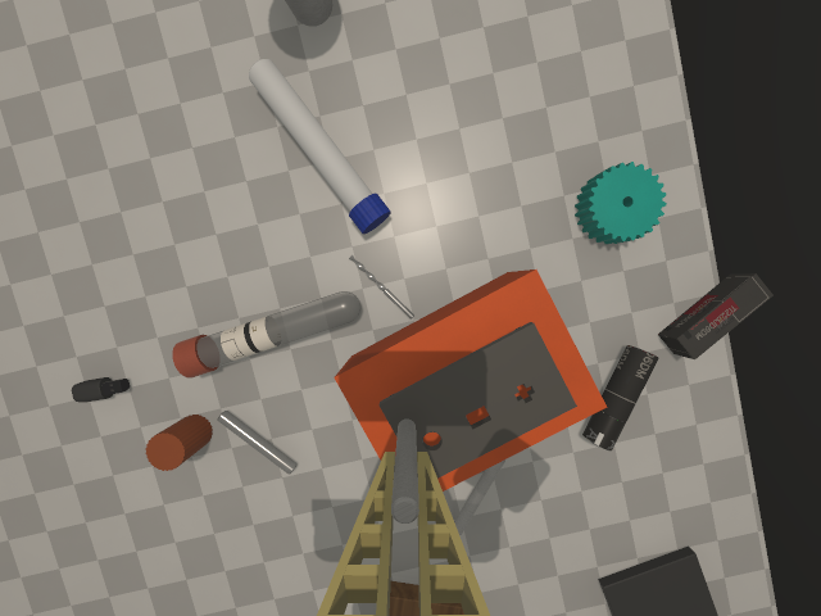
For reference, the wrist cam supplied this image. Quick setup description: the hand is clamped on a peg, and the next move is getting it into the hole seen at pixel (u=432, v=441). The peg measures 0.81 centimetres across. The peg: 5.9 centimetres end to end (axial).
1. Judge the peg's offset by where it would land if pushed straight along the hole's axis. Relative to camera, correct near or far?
Far

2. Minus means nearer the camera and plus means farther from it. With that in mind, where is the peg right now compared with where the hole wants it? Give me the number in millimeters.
-8 mm

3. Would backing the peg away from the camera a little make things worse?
No

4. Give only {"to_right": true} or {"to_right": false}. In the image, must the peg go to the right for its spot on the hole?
{"to_right": true}
